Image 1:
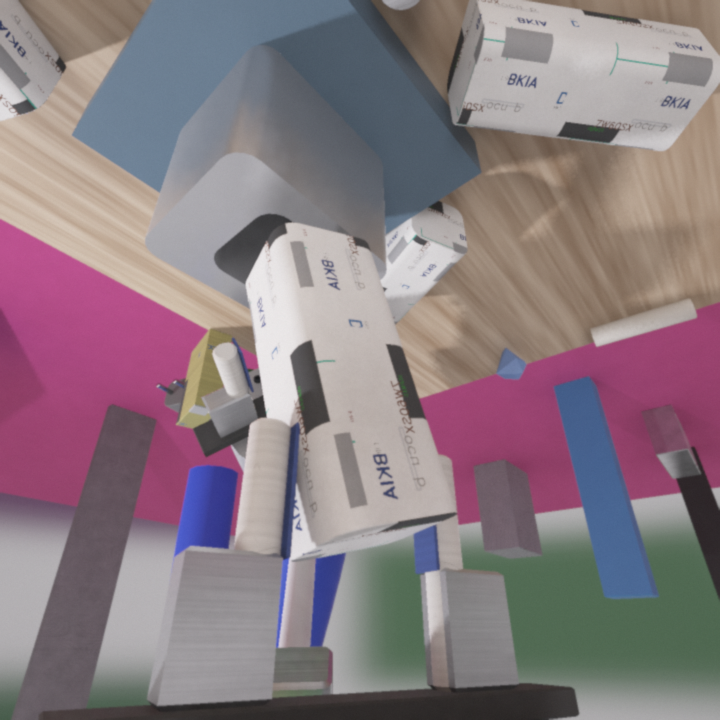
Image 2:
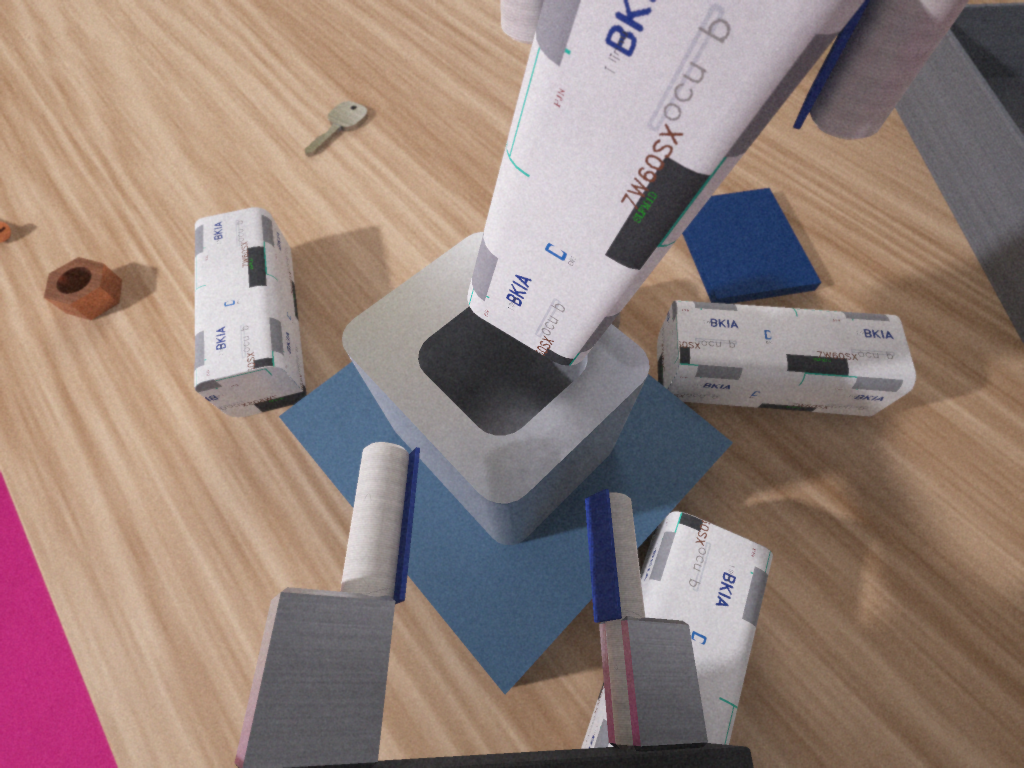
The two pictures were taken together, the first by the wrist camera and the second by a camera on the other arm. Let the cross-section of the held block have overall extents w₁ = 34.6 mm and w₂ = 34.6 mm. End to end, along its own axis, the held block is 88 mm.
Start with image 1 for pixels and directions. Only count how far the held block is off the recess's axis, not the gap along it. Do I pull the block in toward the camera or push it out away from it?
Push it out away from the camera, 13.9 mm.

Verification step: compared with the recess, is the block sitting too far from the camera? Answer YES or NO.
NO

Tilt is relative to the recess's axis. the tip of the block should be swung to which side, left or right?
right

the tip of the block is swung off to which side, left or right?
left

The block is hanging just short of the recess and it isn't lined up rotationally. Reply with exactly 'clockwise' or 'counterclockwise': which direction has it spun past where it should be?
counterclockwise

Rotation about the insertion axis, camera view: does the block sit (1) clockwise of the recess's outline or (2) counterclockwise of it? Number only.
2
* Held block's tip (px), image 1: (307, 267)
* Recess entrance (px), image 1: (278, 263)
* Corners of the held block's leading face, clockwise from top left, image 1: (278, 217), (376, 241), (329, 304), (240, 291)
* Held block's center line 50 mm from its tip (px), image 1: (339, 401)
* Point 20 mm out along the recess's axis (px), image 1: (273, 306)
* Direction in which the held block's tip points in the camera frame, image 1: [-0.24, -0.86, 0.46]
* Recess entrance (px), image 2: (502, 356)
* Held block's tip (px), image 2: (546, 293)
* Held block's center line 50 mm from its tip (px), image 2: (624, 139)
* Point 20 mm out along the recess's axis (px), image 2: (499, 315)
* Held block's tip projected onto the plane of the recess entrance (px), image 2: (544, 319)
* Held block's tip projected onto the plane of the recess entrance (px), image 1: (309, 240)

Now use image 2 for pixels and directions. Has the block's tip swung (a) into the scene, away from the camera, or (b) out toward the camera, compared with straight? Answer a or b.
a
